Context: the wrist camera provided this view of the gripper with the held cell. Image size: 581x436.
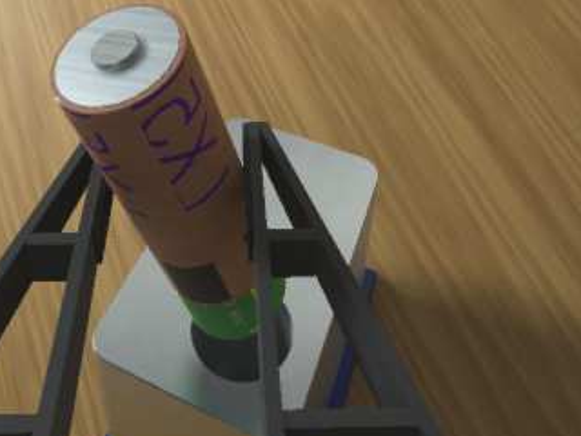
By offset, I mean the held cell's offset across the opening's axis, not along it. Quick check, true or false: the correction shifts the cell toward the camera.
False

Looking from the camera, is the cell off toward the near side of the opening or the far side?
Near side

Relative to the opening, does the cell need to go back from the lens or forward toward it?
Back from the lens, 1.8 mm.

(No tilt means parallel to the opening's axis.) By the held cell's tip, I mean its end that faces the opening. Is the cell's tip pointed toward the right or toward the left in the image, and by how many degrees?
Toward the right, 14°

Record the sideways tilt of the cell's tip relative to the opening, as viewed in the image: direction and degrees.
Right, 14°

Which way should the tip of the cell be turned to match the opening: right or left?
Left

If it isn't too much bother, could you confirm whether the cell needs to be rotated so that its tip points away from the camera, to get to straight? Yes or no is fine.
No

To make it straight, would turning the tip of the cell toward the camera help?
Yes

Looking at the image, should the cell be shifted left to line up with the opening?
No

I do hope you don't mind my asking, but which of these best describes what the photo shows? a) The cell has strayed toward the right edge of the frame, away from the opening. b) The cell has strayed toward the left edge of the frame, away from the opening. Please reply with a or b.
b
